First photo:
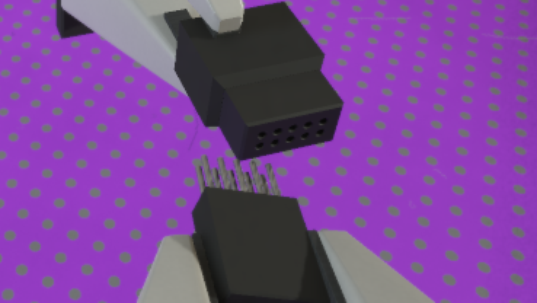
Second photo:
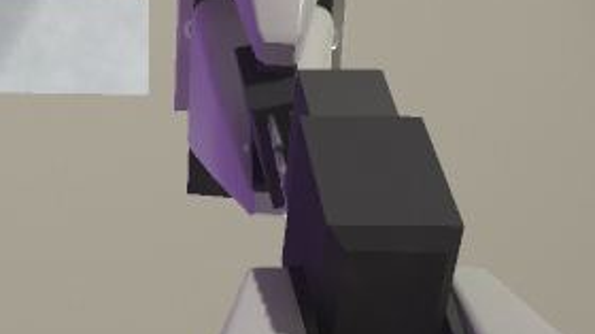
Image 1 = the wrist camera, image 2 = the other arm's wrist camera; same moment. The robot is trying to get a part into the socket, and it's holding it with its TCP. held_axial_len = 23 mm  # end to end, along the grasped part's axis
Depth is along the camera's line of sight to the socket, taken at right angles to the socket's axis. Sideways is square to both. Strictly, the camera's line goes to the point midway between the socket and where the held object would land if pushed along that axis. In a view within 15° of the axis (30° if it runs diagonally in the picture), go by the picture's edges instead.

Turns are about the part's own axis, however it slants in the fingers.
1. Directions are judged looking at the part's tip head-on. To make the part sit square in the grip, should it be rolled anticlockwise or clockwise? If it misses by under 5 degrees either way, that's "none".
Clockwise

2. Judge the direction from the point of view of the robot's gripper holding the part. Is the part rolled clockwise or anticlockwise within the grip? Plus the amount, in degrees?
Clockwise, 14 degrees

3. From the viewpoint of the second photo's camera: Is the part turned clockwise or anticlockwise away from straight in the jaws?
Anticlockwise
